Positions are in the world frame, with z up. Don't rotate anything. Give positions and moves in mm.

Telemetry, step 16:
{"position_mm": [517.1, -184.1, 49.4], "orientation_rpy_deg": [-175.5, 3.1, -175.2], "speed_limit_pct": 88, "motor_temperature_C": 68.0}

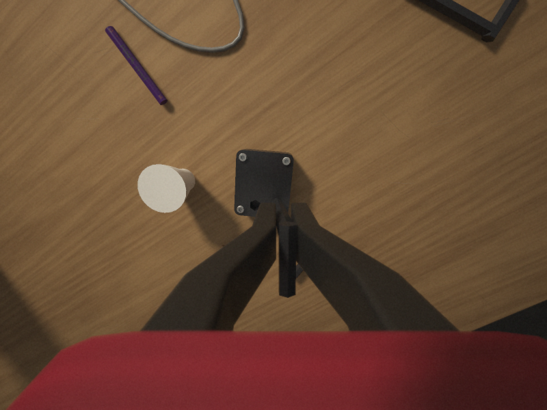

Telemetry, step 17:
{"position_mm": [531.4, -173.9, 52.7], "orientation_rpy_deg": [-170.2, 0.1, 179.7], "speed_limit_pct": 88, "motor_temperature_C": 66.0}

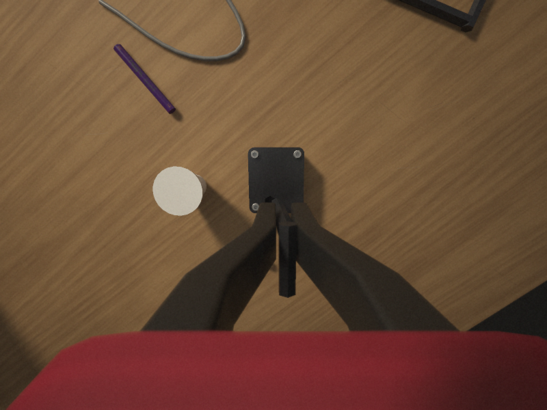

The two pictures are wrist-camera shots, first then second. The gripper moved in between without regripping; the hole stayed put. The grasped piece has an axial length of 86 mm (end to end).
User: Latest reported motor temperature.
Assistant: 66.0 C

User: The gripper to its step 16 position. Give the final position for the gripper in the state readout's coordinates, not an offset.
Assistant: [517.1, -184.1, 49.4]
